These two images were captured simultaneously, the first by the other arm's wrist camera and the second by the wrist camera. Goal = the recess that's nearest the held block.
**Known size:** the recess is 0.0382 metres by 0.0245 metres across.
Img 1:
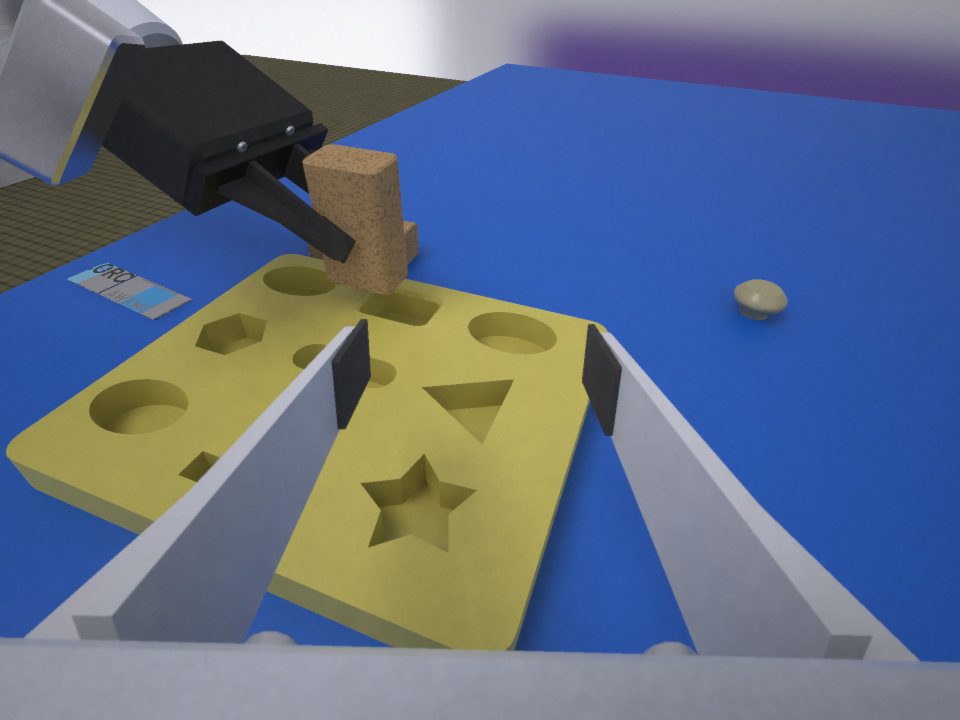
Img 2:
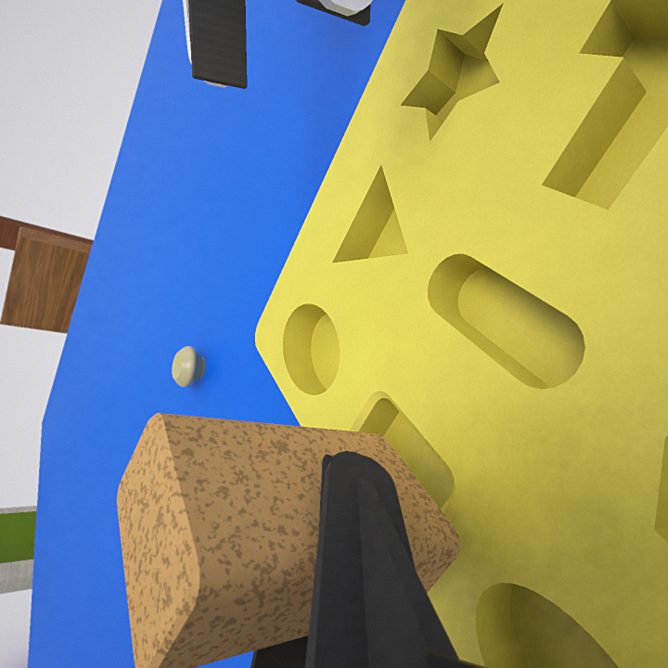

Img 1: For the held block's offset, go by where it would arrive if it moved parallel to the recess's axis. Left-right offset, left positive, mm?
14.5 mm
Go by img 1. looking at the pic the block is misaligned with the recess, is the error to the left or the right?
to the left
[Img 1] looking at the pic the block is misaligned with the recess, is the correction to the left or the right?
to the right
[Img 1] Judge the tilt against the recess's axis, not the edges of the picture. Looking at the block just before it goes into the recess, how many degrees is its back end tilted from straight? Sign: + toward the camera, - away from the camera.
+3°
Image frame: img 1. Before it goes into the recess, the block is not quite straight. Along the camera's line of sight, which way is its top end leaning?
Toward the camera
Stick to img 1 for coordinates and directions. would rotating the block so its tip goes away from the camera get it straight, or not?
no
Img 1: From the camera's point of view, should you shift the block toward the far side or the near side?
The near side
